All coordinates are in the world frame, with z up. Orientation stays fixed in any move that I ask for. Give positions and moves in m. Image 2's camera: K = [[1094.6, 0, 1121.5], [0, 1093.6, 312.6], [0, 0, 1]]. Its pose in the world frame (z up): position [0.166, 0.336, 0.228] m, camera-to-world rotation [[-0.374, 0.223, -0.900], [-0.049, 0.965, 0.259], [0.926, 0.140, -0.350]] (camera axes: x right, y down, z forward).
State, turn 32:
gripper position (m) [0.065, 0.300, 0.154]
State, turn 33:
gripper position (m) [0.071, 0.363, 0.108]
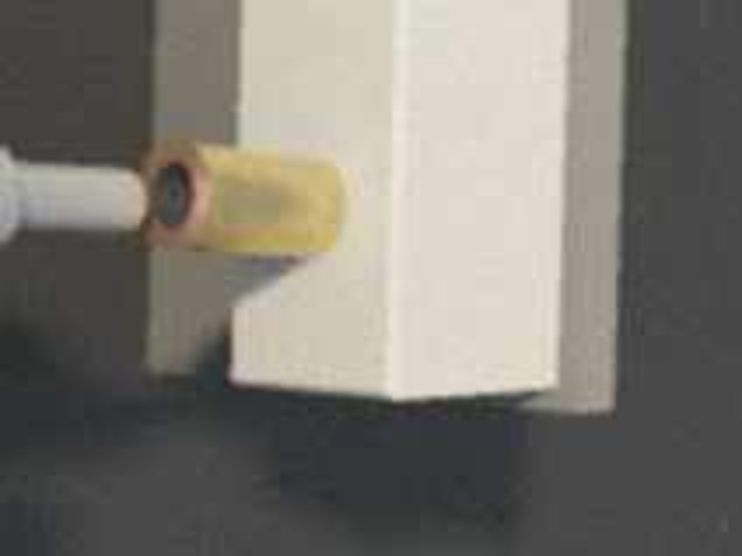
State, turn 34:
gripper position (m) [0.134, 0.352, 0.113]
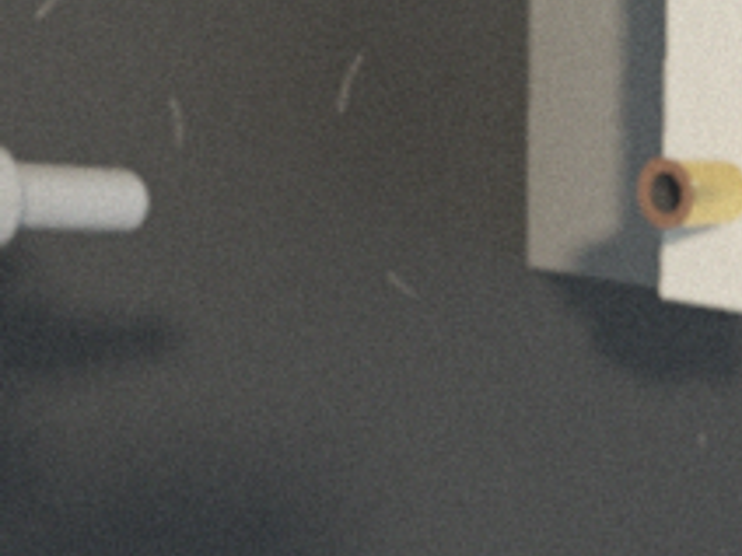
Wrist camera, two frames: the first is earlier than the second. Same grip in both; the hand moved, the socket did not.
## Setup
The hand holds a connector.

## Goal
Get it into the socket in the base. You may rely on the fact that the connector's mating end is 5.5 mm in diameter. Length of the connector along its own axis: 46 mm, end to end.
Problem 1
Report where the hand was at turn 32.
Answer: [0.065, 0.300, 0.154]
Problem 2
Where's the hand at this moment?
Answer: [0.134, 0.352, 0.113]
